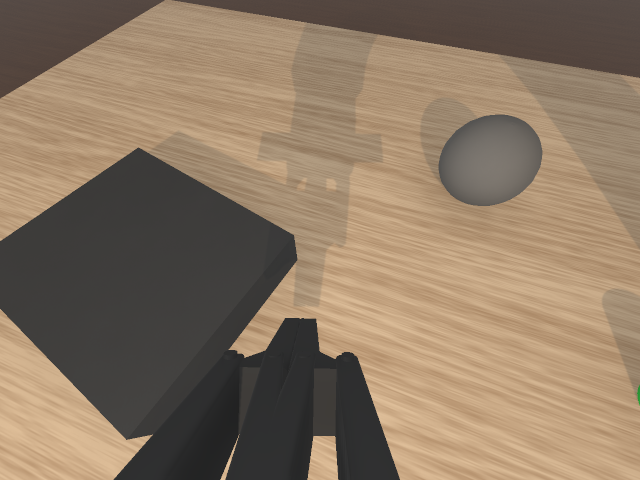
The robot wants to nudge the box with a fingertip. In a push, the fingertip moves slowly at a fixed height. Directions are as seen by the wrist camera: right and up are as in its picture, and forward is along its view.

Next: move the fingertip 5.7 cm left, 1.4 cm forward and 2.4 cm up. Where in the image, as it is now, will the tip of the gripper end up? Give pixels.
(206, 289)

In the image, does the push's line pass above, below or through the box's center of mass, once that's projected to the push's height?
Through it

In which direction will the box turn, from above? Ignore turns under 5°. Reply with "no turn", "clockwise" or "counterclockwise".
no turn
